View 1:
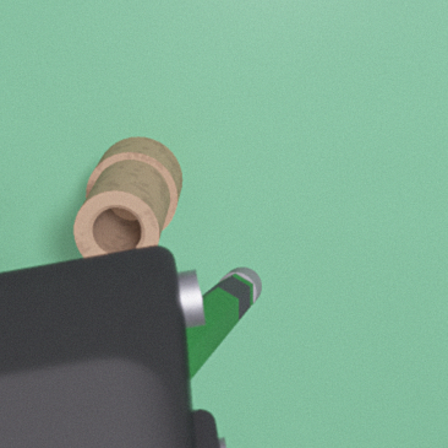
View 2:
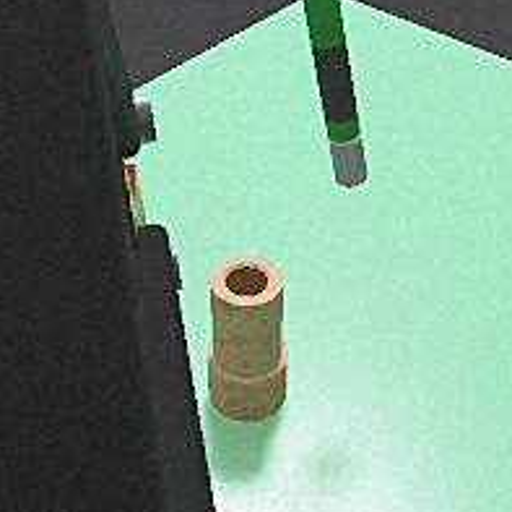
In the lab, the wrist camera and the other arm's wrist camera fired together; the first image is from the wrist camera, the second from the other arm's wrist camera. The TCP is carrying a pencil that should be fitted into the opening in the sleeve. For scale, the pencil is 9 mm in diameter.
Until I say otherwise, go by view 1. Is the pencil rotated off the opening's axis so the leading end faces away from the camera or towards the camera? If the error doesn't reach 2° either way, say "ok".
Away

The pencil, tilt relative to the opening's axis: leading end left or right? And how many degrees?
8° right

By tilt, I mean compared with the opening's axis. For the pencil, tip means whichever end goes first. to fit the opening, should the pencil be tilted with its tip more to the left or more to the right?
left

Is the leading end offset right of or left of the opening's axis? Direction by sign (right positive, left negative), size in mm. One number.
33

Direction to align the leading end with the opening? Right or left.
Left

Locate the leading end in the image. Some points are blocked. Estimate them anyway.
[243, 285]

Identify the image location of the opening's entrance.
[116, 232]

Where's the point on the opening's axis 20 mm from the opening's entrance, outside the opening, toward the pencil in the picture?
[105, 258]

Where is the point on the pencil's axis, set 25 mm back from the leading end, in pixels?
[229, 299]

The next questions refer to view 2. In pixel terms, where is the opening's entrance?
[246, 279]

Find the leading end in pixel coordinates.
[352, 181]

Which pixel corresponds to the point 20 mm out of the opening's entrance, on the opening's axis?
[246, 227]

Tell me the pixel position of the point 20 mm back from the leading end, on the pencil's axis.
[341, 118]

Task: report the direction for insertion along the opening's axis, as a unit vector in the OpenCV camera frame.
[0.10, 0.73, 0.68]

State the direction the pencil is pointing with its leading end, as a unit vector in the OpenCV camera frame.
[0.28, 0.80, 0.52]

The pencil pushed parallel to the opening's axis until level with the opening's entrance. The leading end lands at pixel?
[346, 247]

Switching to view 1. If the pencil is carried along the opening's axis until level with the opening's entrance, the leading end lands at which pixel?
[245, 251]
